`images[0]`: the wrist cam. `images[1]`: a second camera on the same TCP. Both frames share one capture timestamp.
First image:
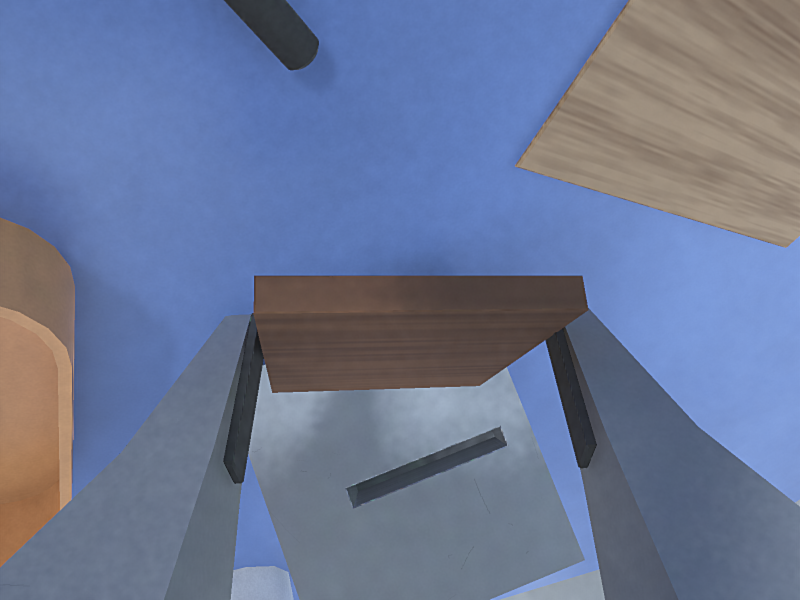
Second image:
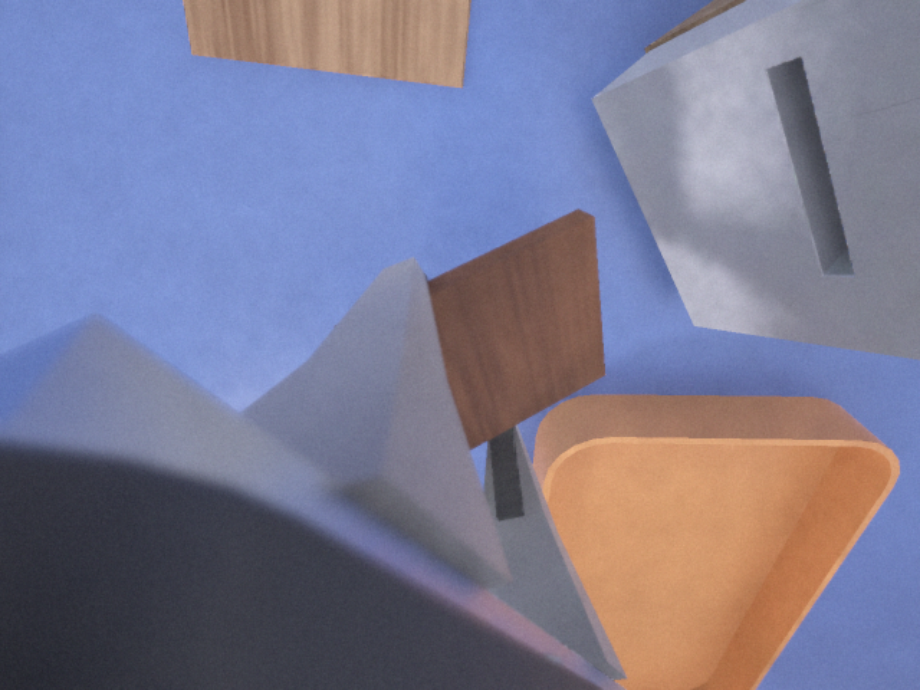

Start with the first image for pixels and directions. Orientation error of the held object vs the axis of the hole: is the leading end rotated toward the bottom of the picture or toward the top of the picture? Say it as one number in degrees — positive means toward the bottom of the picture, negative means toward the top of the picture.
+13
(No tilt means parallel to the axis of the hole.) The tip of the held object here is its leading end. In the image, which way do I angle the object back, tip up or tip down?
Tip up
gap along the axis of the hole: 34.7 mm
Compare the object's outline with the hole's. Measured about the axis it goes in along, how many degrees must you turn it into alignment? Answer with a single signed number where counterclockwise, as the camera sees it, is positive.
+19 degrees
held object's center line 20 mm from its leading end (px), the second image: (516, 342)
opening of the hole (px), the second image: (813, 181)
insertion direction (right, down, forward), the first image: [-0.01, 0.12, 0.99]
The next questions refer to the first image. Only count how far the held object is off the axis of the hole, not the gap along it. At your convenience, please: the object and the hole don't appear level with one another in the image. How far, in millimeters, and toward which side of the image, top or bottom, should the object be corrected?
Toward the bottom, 23.6 mm
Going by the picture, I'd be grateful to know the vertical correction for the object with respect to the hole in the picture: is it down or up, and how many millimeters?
Down, 23.6 mm
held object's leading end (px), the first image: (378, 377)
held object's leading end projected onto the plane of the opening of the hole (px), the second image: (690, 208)
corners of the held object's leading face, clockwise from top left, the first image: (272, 368), (476, 363), (479, 386), (272, 393)
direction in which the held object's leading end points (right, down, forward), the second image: [0.88, -0.45, 0.16]
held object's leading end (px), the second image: (594, 301)
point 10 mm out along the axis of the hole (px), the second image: (782, 214)
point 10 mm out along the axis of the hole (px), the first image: (429, 473)
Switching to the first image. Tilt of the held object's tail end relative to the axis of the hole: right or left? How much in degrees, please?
9° right
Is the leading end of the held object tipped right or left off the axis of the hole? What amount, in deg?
9° left
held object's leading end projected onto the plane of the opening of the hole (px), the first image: (382, 375)
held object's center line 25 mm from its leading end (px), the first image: (396, 346)
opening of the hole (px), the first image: (427, 466)
